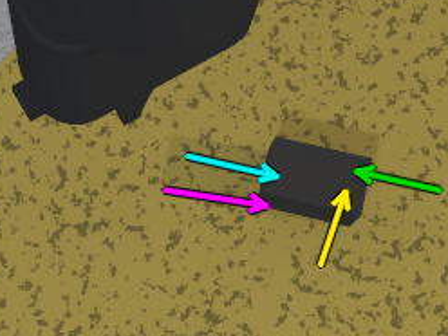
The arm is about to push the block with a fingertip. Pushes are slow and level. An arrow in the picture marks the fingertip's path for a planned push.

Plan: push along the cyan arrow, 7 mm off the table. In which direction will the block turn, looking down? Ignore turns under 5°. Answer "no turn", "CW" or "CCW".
no turn
